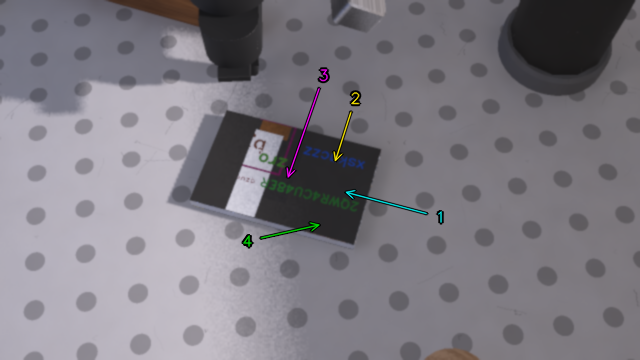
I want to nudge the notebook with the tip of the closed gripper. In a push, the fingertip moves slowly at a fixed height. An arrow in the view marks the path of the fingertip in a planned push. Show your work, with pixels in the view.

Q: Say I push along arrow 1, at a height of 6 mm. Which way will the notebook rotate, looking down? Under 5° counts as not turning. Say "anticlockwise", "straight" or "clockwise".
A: Center of mass: [287, 177]
Path: [426, 213] to [346, 192]
The line of the push goes through the center of mass.
That leaves almost no lever to turn it.
Answer: straight
